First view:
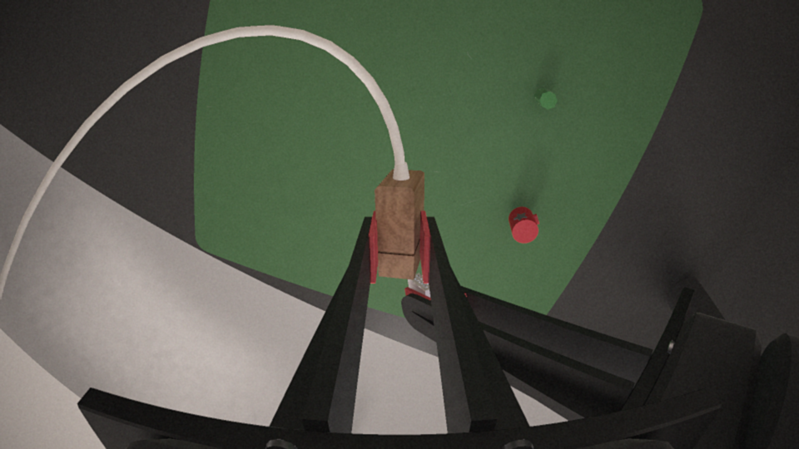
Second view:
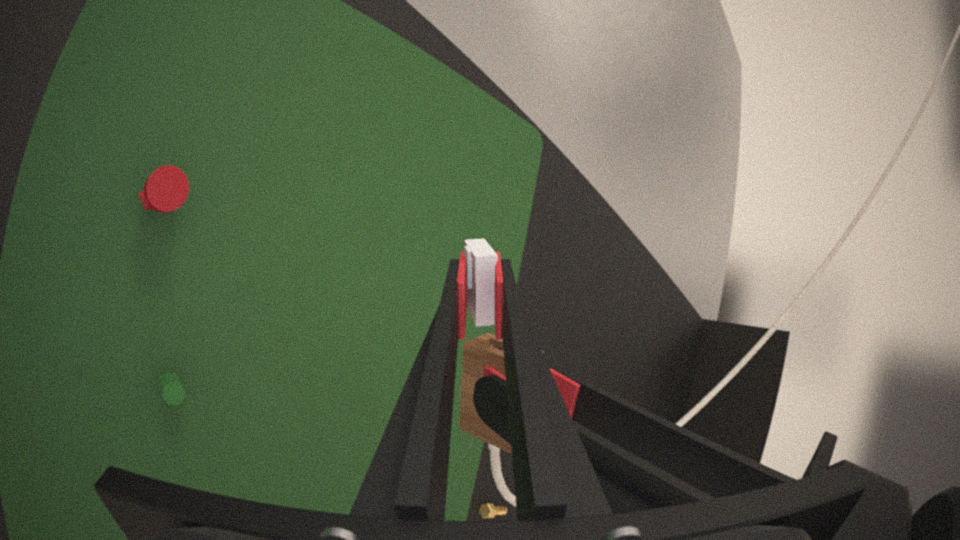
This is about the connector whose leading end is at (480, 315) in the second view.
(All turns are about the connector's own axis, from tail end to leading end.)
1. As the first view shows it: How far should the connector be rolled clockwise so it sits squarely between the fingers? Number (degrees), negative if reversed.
-12
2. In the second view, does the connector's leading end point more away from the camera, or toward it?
Away
